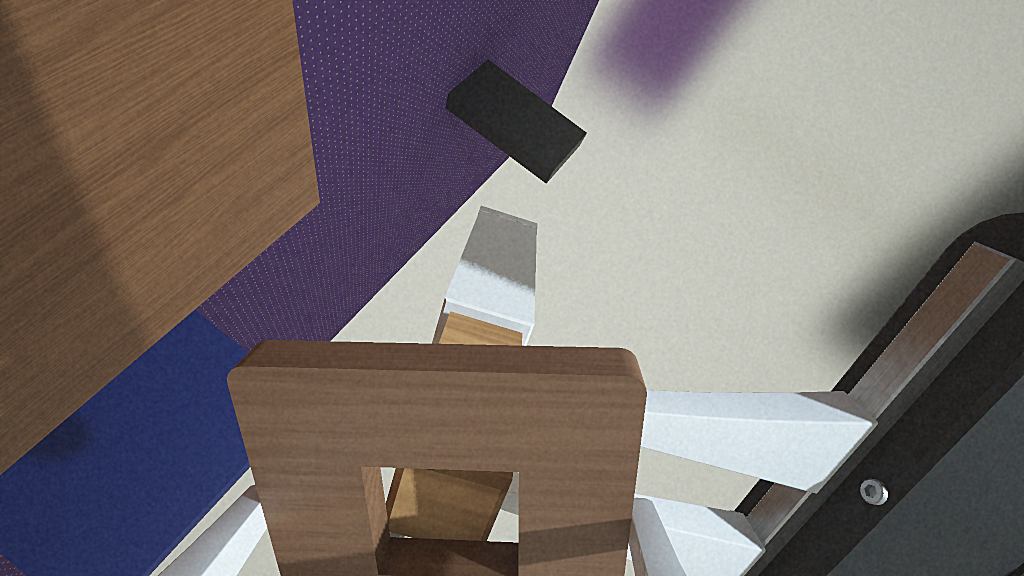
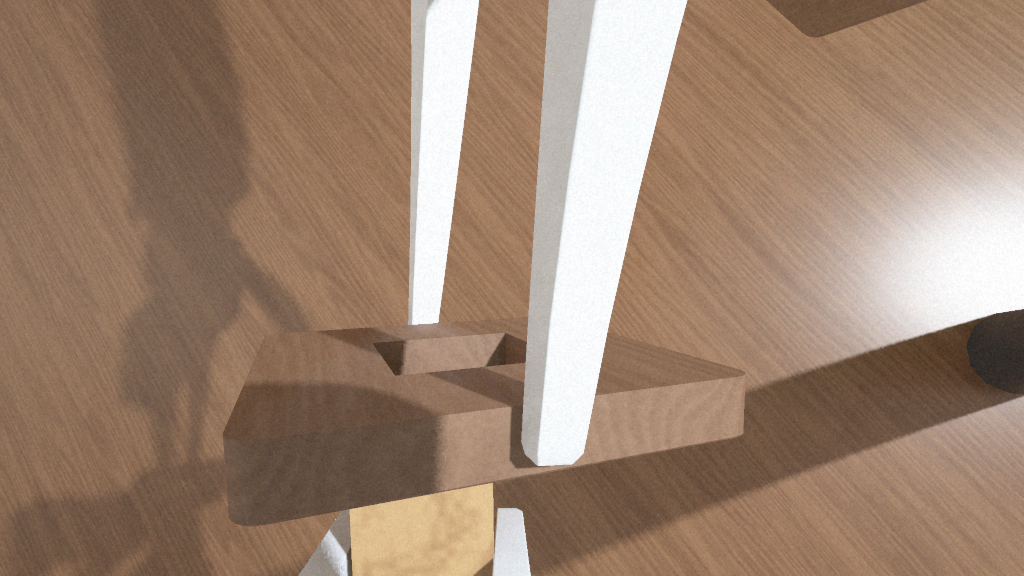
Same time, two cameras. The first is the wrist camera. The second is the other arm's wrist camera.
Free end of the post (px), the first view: (441, 511)
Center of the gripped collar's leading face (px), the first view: (451, 490)
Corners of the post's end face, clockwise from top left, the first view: (405, 463), (501, 490), (474, 554), (385, 530)
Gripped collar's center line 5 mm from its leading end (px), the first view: (446, 516)
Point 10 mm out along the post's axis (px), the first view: (429, 567)
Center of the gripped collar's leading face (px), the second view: (461, 399)
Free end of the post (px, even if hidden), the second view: (426, 400)
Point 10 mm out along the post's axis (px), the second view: (424, 329)
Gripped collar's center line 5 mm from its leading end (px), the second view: (460, 363)
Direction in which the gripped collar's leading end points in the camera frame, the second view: [0.01, 0.99, 0.10]
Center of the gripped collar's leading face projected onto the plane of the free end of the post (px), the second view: (461, 400)
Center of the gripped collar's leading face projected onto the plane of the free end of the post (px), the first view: (451, 489)

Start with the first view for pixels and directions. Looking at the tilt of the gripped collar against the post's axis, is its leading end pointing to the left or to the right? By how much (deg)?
0.0°

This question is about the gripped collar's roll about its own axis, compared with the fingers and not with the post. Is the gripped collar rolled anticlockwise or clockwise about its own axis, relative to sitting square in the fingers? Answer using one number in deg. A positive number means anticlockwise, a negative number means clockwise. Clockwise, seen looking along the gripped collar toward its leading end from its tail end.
0.0

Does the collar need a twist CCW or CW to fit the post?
It needs a 17.7° twist CW.

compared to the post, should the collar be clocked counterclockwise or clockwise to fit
clockwise

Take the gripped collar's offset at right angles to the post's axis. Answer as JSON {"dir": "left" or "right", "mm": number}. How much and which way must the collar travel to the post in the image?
{"dir": "left", "mm": 1}

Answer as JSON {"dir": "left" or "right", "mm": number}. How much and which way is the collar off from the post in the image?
{"dir": "right", "mm": 1}

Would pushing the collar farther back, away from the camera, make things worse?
No

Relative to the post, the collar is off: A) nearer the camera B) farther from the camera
A

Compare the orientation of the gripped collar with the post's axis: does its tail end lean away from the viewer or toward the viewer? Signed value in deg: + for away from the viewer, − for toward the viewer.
0.0
